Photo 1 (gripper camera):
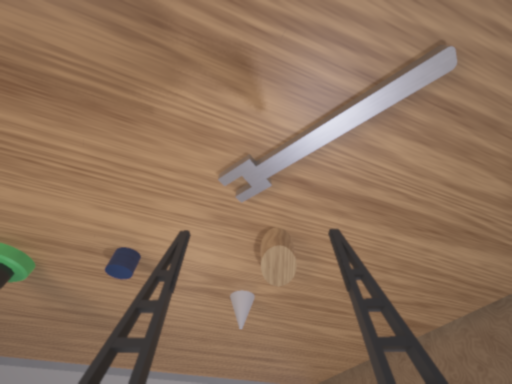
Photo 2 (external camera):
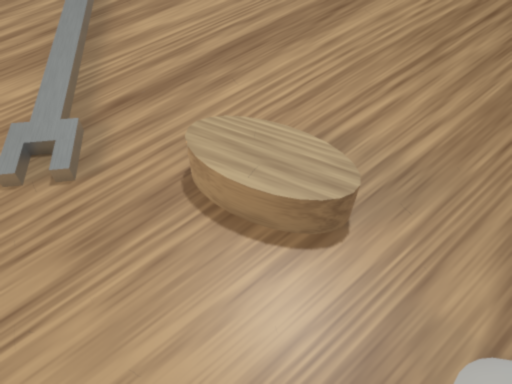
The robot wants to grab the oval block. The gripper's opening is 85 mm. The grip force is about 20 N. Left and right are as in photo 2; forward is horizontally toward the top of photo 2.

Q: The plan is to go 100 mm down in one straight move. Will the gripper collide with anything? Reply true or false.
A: false
